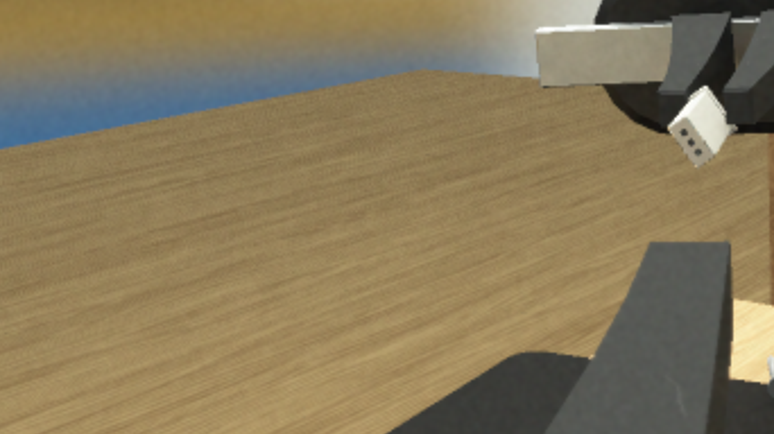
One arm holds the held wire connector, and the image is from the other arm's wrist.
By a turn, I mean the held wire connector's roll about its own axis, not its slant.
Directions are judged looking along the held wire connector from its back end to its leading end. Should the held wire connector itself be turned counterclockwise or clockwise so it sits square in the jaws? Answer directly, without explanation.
counterclockwise
